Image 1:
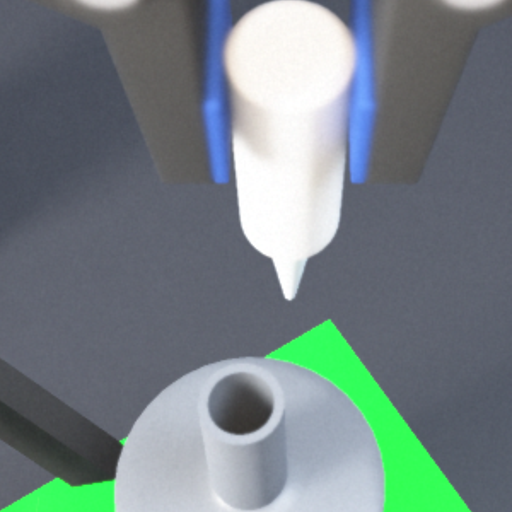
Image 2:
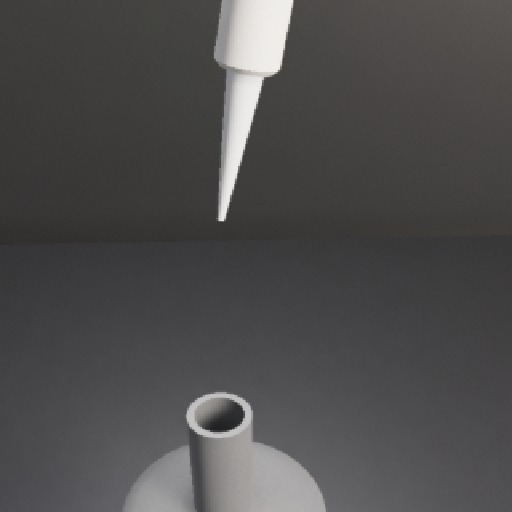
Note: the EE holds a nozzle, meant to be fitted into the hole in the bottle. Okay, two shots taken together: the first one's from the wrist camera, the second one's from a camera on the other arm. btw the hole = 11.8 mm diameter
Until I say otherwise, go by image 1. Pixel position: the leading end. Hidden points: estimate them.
x=290, y=294

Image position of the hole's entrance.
x=241, y=403

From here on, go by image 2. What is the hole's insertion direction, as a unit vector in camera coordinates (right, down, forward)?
[0.02, 0.79, 0.61]

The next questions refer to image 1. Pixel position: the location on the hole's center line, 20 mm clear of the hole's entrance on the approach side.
x=234, y=349

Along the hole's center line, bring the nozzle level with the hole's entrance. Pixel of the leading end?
x=294, y=426

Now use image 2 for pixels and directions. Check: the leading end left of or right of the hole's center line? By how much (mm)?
right, 2 mm

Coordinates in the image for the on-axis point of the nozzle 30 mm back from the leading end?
x=246, y=65

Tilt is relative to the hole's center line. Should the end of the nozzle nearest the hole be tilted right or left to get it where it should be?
right

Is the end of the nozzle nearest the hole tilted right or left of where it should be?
left

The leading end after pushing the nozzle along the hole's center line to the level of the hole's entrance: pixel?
x=226, y=385

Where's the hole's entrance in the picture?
x=219, y=414

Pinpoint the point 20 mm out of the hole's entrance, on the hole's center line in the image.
x=216, y=346

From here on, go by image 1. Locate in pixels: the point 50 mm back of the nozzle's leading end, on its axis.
x=290, y=143

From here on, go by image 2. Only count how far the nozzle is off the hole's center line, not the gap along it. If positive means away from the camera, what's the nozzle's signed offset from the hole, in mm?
+10 mm

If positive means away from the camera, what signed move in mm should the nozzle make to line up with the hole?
-10 mm

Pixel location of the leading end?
x=220, y=219

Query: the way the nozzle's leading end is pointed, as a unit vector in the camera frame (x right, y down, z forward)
[-0.17, 0.82, 0.55]

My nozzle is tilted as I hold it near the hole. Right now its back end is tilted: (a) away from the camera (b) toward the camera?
a

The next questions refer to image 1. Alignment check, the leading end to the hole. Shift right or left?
left

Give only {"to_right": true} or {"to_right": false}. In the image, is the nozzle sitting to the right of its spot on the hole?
{"to_right": true}
